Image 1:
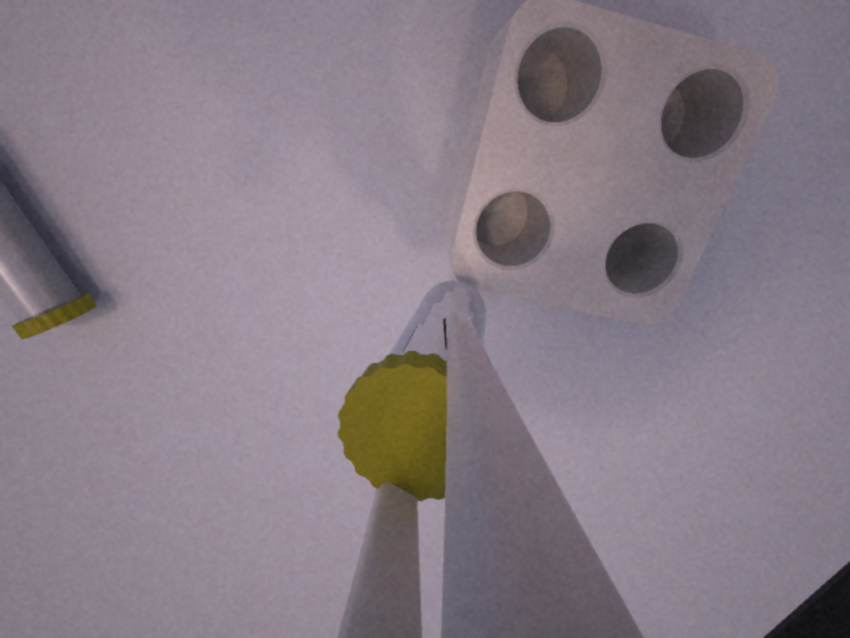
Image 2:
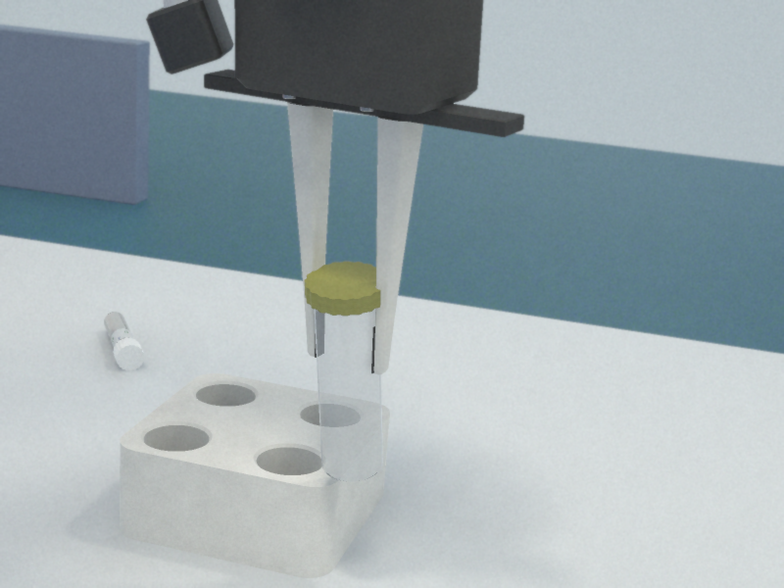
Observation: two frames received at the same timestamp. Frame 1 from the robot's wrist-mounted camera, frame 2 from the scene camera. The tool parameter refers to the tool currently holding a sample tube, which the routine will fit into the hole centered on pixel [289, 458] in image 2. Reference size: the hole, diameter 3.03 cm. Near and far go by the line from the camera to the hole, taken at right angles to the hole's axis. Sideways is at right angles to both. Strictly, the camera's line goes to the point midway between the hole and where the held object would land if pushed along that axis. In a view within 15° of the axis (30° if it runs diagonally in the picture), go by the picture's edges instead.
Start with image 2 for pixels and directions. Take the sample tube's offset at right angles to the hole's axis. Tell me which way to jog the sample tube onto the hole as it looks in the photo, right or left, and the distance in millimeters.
Left, 27.9 millimeters

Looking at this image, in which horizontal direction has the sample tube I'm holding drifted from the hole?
To the right.

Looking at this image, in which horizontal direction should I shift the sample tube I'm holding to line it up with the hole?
To the left.

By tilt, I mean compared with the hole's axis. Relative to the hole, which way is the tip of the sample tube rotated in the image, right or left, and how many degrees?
Right, 5 degrees

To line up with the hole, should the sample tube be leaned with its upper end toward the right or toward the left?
Its upper end should be leaned toward the right.

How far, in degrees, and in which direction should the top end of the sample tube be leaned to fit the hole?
5° to the right

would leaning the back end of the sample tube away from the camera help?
yes

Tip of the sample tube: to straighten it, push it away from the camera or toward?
Toward

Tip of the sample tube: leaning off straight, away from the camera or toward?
Away

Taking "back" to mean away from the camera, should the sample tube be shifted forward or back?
back
